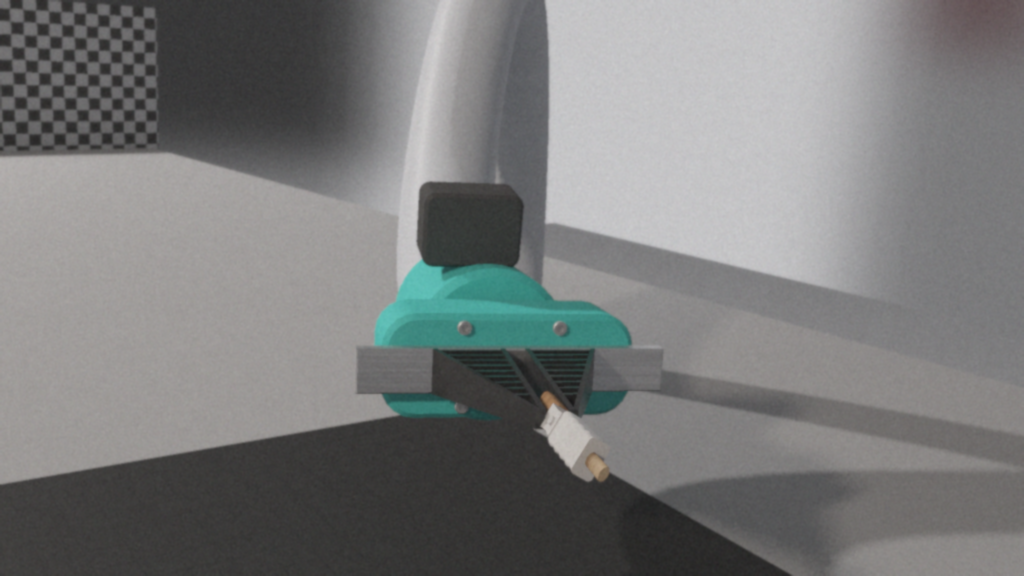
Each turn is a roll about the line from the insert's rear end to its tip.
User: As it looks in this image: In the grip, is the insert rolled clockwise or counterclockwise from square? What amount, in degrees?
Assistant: 29.8° clockwise
